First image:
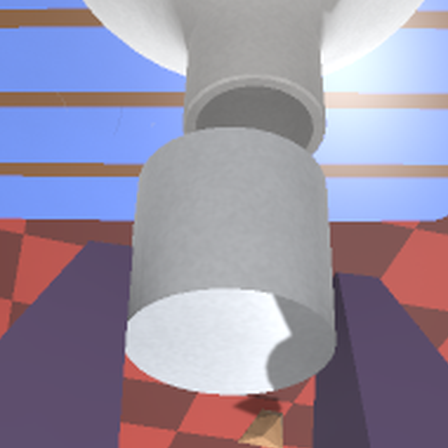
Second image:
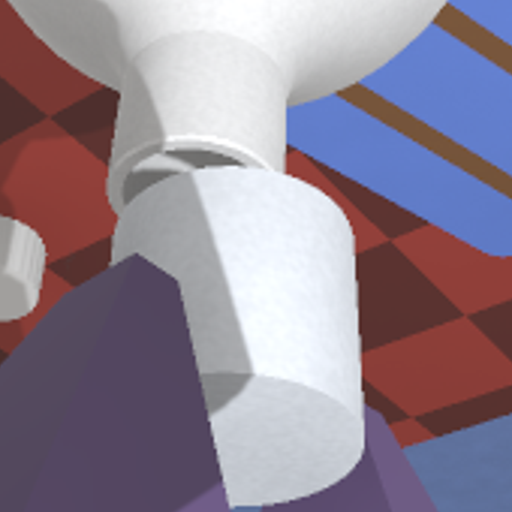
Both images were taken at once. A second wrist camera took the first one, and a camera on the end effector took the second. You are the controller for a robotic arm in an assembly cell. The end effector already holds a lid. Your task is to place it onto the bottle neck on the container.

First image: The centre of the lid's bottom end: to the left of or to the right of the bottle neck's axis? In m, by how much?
0.0026 m left
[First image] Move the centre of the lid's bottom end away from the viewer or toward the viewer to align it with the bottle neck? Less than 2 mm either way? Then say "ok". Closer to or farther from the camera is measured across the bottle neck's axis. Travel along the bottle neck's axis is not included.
Toward
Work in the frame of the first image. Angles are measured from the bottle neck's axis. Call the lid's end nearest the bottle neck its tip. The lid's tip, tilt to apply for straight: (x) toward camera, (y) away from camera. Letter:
y
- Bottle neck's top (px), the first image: (254, 129)
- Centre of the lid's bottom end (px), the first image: (232, 189)
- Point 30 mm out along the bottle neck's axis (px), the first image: (255, 342)
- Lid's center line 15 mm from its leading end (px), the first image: (229, 296)
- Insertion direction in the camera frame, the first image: [-0.01, -0.71, 0.70]
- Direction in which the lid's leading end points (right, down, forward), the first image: [0.00, -0.74, 0.67]
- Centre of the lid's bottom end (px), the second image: (233, 245)
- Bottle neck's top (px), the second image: (194, 198)
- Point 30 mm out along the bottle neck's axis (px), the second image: (171, 476)
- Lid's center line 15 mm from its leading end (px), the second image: (230, 382)
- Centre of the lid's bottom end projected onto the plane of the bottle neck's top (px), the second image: (236, 191)
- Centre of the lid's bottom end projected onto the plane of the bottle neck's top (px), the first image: (233, 149)
